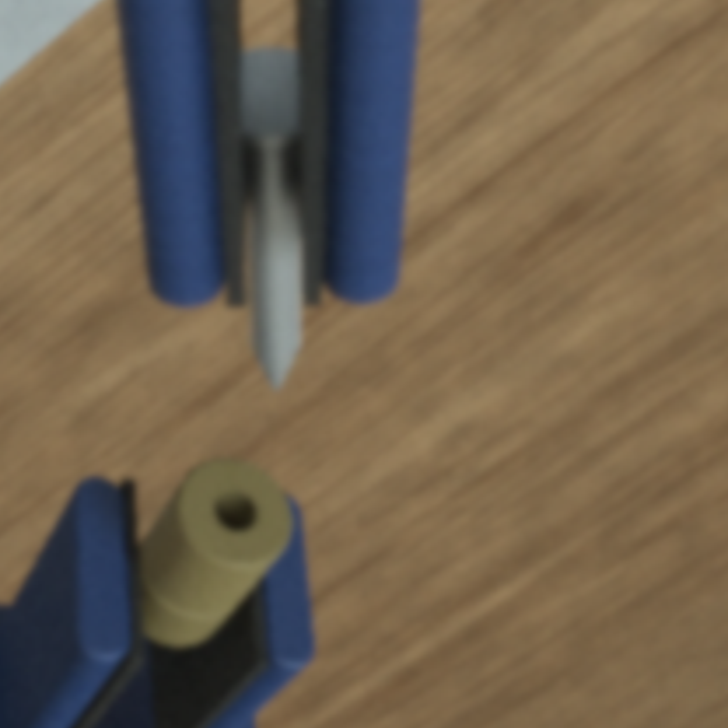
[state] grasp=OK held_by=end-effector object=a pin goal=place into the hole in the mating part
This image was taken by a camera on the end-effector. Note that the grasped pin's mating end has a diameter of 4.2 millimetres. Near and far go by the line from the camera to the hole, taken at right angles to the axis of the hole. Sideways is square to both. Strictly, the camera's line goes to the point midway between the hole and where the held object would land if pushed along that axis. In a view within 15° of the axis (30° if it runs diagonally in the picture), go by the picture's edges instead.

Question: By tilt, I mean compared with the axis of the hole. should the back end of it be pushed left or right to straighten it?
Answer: right
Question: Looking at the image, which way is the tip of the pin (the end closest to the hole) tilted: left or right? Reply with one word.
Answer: right
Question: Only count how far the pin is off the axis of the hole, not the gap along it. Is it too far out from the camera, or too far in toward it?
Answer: Too far in toward the camera, 4 mm.
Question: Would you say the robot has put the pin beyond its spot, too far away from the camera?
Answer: No
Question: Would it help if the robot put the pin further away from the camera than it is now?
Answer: Yes
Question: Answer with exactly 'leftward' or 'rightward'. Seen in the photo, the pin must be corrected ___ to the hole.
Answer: rightward
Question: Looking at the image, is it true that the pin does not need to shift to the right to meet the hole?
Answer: No
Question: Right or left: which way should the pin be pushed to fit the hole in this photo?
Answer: It should be pushed to the right.
